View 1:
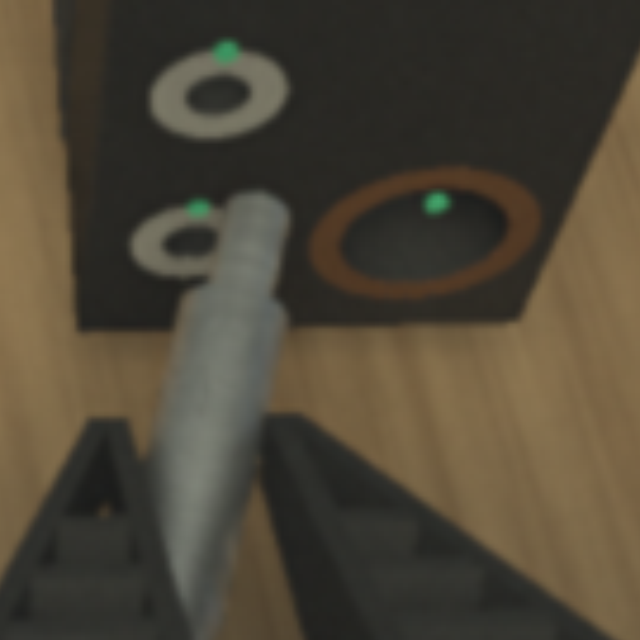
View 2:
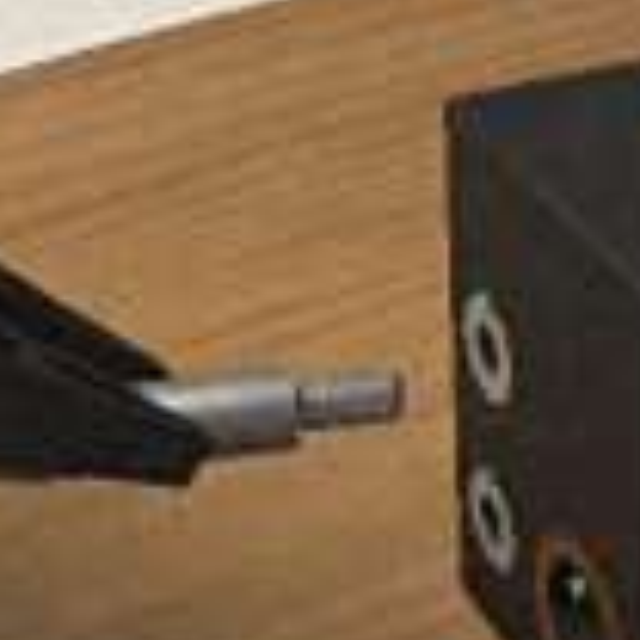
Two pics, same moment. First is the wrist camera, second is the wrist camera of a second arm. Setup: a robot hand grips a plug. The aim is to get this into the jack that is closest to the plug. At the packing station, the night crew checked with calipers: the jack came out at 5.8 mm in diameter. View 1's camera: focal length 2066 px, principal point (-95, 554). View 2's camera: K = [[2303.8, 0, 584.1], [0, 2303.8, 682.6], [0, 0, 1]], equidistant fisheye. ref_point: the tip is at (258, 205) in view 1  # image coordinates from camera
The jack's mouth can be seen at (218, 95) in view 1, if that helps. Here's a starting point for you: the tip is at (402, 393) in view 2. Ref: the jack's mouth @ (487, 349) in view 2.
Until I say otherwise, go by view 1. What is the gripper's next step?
Swing the plug's tail end 15° right, pivoting on its tip. Shift the plug 2.4 mm left and 1.4 mm closer to the camera. Then push it straight in.
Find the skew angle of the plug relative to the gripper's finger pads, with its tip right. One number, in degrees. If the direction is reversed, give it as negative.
15
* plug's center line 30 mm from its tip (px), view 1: (187, 518)
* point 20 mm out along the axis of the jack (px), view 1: (237, 292)
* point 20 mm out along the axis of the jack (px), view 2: (309, 395)
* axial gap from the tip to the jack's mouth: 10.8 mm
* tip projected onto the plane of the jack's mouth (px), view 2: (498, 369)
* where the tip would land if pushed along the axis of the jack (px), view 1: (247, 101)
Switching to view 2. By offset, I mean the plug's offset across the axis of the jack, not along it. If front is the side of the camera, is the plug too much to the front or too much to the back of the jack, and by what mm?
Too much to the front, 1.7 mm.
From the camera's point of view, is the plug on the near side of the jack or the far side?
The near side.
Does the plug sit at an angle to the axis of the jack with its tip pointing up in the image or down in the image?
down
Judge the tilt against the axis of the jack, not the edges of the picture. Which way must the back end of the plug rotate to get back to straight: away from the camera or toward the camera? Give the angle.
Toward the camera, 14°
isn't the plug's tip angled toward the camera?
yes
